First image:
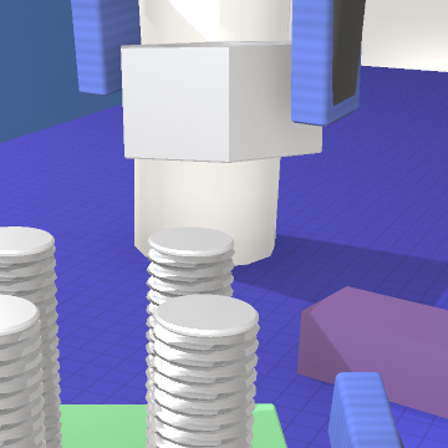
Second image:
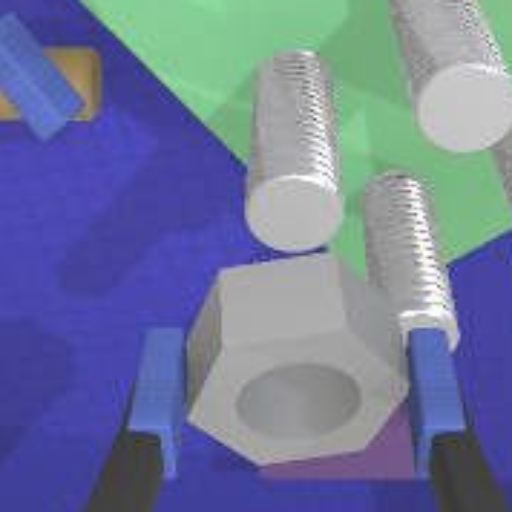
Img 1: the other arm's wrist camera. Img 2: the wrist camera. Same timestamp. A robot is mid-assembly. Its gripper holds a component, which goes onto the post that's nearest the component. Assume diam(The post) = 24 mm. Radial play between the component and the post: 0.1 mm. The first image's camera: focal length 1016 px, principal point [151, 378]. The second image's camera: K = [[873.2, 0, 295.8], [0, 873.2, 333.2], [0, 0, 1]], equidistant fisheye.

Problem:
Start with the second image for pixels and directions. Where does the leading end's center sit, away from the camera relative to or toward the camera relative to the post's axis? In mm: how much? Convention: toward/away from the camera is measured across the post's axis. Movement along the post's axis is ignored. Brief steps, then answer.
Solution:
The second image: leading end at [290, 325], post at [294, 216]
The first image: leading end at [218, 148], post at [206, 311]
Let g be the gap along the axis, d the offset away from the second image's camera, and s the offset to the right in the second image
s ≈ -0.6 mm
In the second image it looks 22.5 mm out along the axis: 0.6 g + 0.8 d = 22.5
In the first image it looks 33.3 mm out along the axis: 0.93 g + 0.3 d + 0.2 s = 33.3
Solving: g = 35.4 mm, d = 1.5 mm
=> 1.5 mm away
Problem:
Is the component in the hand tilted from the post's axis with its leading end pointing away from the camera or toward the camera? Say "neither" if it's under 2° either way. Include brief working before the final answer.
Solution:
If it were straight, the component would be seen about 44° from end-on
It's seen about 48° from end-on
Its back end leans 48 - 44 = 4° away from the camera, so its leading end points toward the camera
=> Toward
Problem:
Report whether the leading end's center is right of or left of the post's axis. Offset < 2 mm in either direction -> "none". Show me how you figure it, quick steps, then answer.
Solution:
Leading end at [290, 325], post at [294, 216]
Gap along the axis ≈ 35.3 mm
Pushed straight on, it lands at [291, 221]
Its miss has a component of 2.7 px left
Scale that way ≈ 4.23 px/mm
Offset = 2.7 / 4.23 = 0.6 mm
=> none
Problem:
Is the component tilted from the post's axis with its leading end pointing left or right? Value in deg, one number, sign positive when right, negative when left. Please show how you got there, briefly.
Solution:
Leading end at [290, 325]
20 mm back along its center line: [298, 402]
If it were straight, that would be at [290, 398]
The difference has a component of 8.8 px right
At about 5.22 px/mm, that's 8.8 / 5.22 = 1.7 mm
Its back end leans asin(1.7 / 20) = 5° that way, so its leading end points left
=> -5
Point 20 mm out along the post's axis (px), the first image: [209, 222]
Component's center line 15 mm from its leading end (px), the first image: [218, 72]
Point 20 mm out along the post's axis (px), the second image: [293, 271]
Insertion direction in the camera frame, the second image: [0.00, -0.71, 0.71]
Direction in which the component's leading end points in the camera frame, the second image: [-0.08, -0.74, 0.67]
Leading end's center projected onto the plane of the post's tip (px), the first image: [212, 310]
